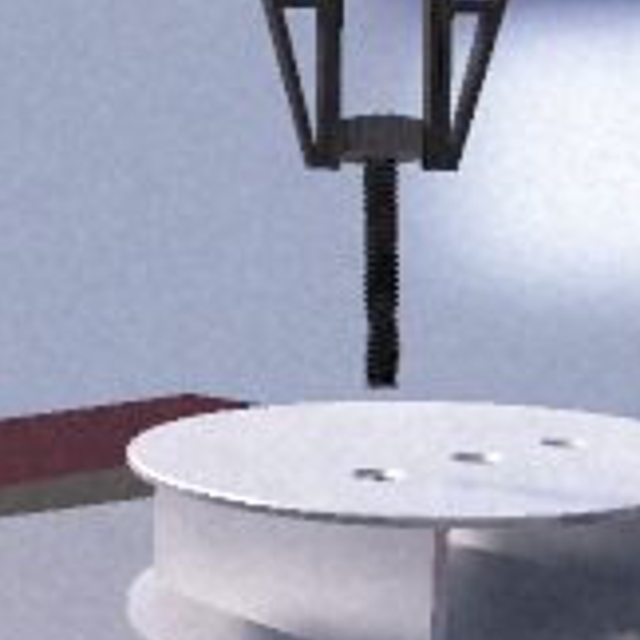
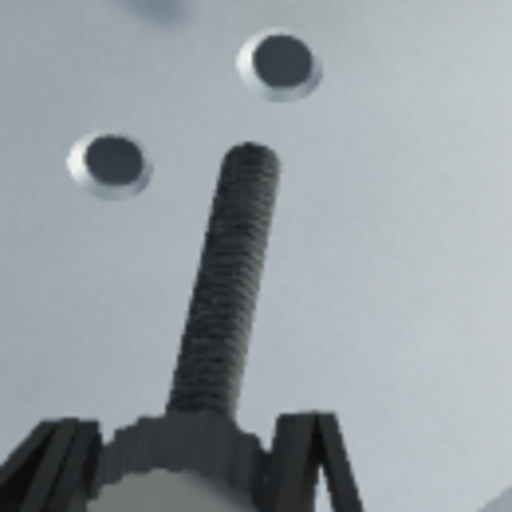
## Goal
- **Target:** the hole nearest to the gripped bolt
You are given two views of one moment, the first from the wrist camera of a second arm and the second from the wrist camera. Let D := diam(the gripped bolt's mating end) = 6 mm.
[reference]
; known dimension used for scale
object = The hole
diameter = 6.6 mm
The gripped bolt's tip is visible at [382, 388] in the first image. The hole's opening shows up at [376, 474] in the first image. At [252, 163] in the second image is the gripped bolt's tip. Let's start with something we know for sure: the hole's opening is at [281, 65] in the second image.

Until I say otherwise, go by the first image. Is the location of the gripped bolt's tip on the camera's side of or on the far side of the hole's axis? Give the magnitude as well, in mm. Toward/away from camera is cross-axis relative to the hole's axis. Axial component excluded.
4.4 mm to the far side

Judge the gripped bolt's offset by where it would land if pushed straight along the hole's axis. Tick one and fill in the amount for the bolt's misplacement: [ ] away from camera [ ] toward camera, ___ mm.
Away from camera, 4.4 mm

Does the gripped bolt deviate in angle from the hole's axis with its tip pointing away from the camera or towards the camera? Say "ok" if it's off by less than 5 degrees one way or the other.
towards

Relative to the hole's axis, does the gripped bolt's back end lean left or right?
left

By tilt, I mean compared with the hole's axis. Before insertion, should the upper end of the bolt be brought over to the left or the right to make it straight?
right
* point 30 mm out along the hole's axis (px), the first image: [380, 281]
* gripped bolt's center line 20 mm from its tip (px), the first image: [381, 261]
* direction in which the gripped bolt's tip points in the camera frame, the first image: [0.00, 0.99, -0.13]
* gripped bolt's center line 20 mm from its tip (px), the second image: [221, 314]
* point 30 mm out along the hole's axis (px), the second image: [237, 222]
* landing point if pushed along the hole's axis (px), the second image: [269, 101]
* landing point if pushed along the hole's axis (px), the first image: [380, 468]

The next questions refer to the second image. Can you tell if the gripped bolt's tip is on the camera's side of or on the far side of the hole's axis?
far side

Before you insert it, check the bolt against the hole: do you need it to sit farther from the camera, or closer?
Closer
